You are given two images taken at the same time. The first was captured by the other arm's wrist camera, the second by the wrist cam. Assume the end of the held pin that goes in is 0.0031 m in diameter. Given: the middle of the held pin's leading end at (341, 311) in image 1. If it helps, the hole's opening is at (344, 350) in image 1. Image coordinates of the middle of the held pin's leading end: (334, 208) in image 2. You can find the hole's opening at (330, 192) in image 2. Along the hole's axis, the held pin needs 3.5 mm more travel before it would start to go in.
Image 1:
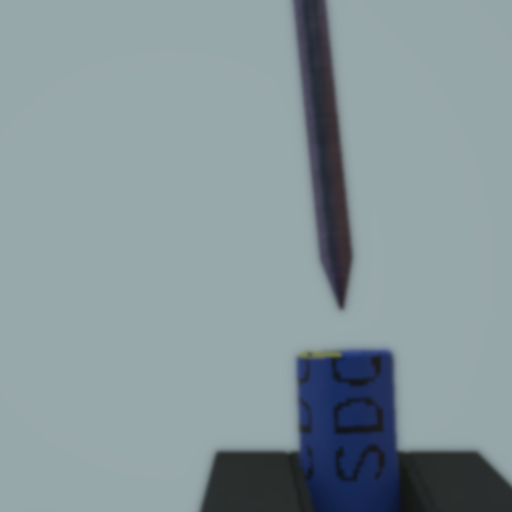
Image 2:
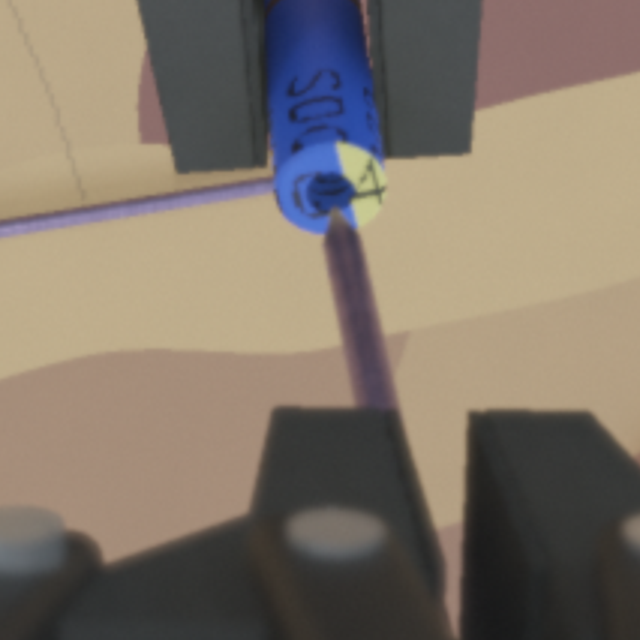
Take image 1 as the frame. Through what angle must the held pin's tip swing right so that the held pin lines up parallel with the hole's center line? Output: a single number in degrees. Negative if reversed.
-4

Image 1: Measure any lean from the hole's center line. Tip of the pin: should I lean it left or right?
Left.

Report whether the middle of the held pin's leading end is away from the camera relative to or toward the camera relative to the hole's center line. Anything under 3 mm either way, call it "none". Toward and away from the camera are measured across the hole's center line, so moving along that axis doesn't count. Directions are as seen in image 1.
none

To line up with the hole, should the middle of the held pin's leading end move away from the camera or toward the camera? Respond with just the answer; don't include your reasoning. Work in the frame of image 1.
Away
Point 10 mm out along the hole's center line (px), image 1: (339, 237)
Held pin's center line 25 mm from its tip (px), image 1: (312, 28)
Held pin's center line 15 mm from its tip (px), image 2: (361, 332)
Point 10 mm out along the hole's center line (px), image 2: (338, 271)
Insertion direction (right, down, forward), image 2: [0.01, -0.54, 0.84]
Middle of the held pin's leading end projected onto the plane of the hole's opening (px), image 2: (332, 182)
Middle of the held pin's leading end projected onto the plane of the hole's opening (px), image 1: (343, 350)
